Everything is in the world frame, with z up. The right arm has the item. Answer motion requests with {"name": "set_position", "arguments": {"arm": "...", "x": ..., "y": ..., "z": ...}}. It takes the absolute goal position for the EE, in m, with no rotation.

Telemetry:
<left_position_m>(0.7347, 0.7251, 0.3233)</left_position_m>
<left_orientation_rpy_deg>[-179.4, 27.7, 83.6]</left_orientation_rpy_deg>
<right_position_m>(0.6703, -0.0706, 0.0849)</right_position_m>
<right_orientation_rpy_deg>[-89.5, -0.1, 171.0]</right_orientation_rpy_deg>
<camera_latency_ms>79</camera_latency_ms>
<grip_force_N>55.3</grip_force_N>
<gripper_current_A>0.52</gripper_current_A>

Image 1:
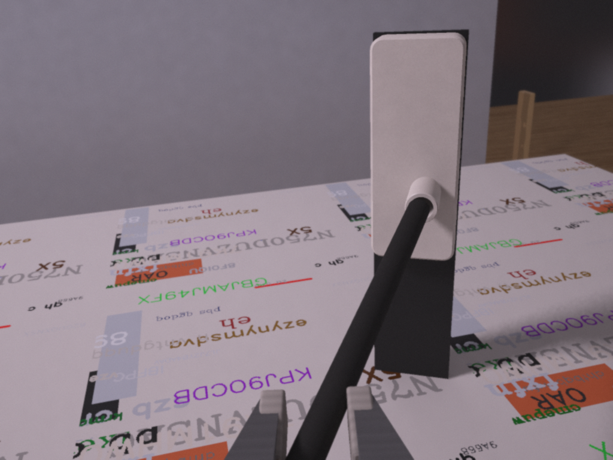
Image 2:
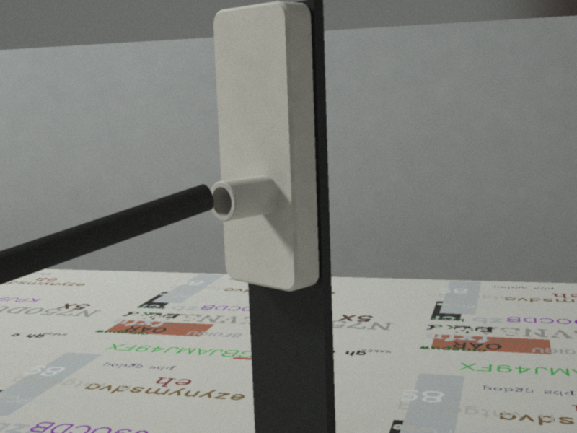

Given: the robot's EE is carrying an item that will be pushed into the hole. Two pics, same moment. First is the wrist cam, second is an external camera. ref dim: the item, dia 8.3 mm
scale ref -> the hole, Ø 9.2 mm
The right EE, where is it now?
(0.6703, -0.0706, 0.0849)
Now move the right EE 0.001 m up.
{"name": "set_position", "arguments": {"arm": "right", "x": 0.6703, "y": -0.0706, "z": 0.0859}}
